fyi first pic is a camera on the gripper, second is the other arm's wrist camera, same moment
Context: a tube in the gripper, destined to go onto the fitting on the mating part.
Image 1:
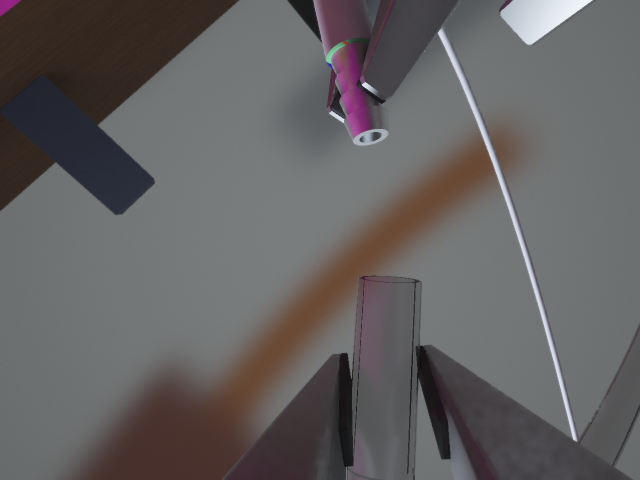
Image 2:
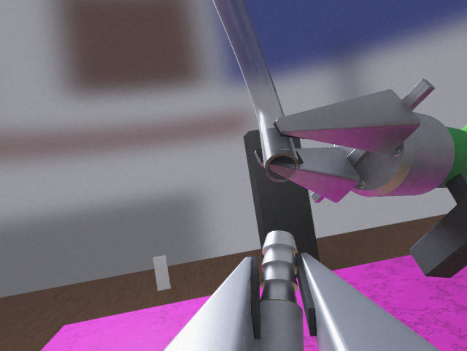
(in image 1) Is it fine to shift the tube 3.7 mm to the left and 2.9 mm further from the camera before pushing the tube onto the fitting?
Not yet. That move goes the wrong way. Tilt the tube's rear end 15° to the right, pivoting on its leading end. Move the tube 3.7 mm to the right and 2.9 mm further from the camera. Then slide it straight on.
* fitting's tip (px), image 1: (370, 137)
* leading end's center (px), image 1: (389, 279)
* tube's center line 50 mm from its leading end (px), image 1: (380, 466)
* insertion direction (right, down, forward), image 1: [-0.19, -0.96, 0.20]
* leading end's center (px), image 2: (282, 168)
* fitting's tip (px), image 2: (280, 237)
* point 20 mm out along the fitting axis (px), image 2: (280, 200)
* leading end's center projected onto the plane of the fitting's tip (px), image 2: (280, 243)
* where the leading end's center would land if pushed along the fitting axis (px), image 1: (357, 136)
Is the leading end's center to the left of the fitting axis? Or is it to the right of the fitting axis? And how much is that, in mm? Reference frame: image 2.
right, 0.3 mm
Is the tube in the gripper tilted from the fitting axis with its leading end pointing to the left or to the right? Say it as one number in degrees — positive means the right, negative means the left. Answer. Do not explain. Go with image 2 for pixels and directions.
7
